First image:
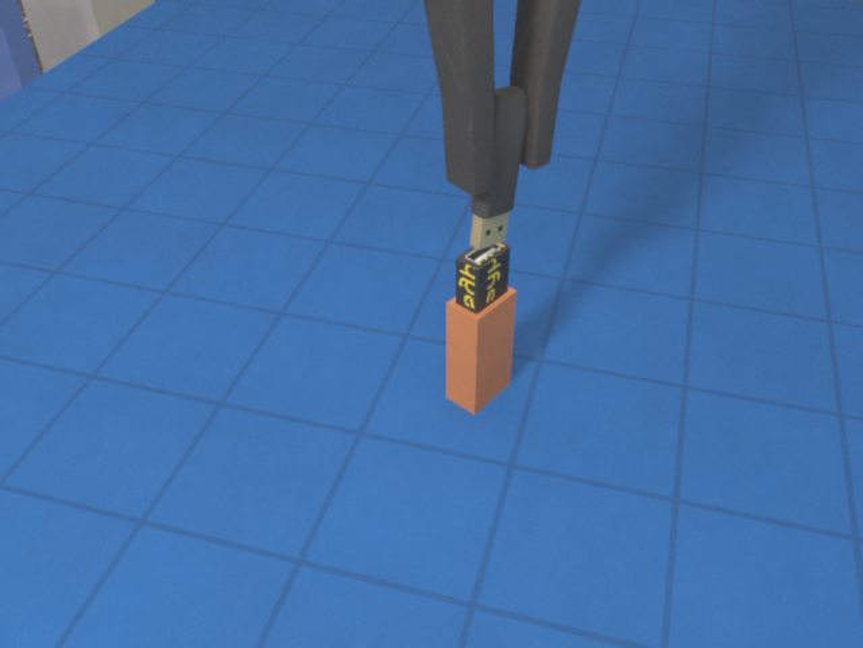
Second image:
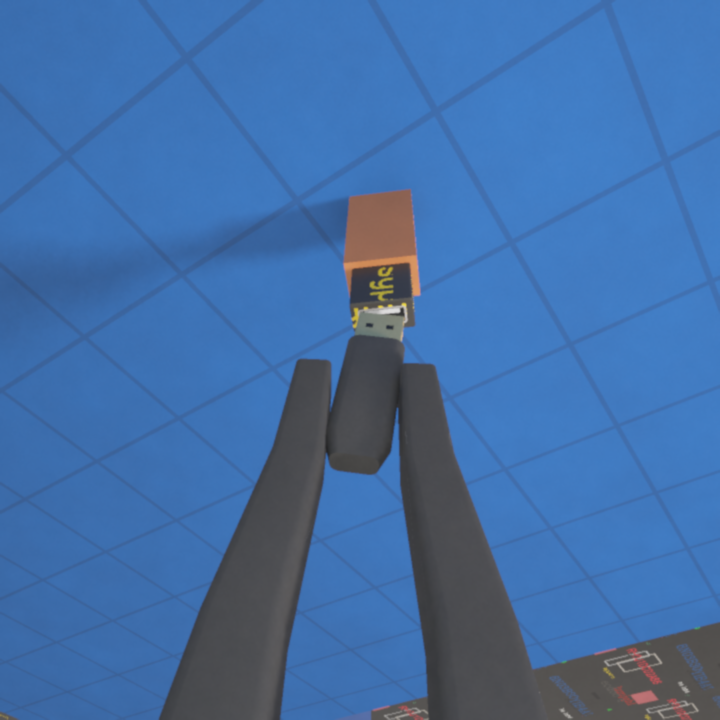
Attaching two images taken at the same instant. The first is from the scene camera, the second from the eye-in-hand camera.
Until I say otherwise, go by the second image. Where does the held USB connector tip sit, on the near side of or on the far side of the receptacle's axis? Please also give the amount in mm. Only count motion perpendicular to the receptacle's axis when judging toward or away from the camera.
Near side, 1.5 mm
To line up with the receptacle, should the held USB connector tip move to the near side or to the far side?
Far side
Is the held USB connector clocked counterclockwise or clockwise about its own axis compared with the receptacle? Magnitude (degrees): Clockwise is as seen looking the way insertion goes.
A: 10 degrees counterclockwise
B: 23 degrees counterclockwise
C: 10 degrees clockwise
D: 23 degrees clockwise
C
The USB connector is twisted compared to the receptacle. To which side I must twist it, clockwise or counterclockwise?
Counterclockwise
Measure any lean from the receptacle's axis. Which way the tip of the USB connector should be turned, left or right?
It should be turned to the left.
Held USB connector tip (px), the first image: (487, 243)
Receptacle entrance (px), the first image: (483, 251)
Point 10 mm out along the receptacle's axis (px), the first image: (484, 226)
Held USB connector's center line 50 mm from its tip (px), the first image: (506, 94)
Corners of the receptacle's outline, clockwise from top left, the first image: (466, 257), (489, 241), (500, 246), (477, 262)
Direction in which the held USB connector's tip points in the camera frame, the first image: [-0.07, 0.81, 0.58]
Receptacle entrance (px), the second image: (382, 316)
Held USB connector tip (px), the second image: (381, 320)
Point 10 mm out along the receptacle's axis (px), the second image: (382, 338)
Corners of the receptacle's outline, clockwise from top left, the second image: (359, 311), (404, 306), (405, 321), (361, 325)
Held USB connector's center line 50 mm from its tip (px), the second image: (354, 460)
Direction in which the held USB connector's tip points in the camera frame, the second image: [0.14, -0.63, 0.77]
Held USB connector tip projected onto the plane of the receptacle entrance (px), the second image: (381, 311)
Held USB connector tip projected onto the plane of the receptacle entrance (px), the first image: (487, 253)
